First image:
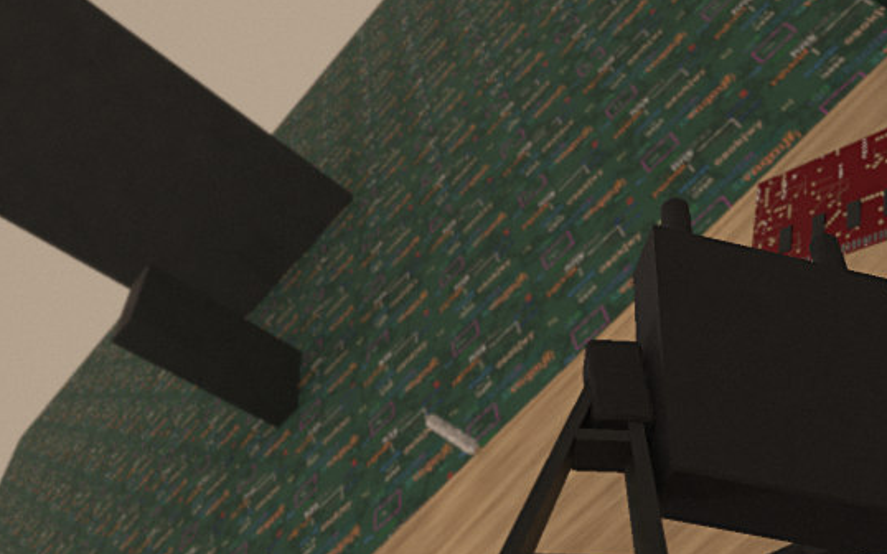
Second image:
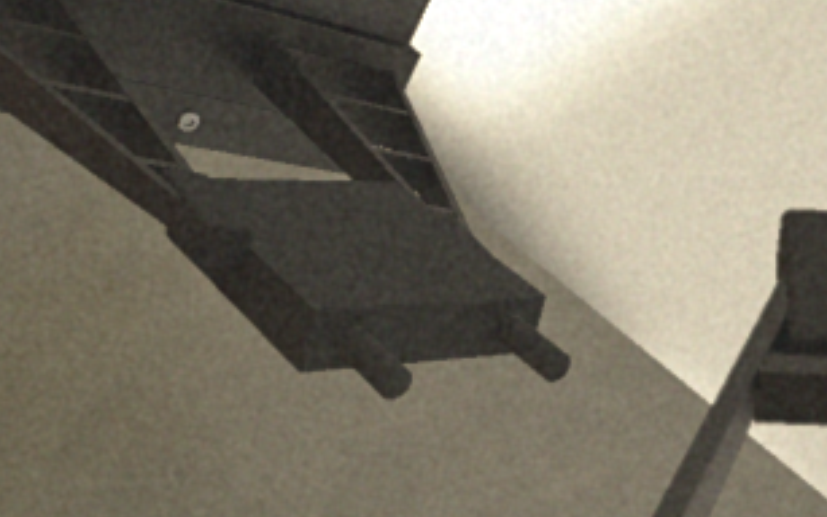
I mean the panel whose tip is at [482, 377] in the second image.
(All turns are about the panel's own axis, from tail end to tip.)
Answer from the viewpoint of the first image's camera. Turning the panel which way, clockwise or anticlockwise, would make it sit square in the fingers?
Anticlockwise
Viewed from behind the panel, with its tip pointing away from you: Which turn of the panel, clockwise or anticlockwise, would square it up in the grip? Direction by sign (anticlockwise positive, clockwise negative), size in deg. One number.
9
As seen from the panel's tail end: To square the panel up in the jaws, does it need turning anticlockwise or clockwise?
Anticlockwise
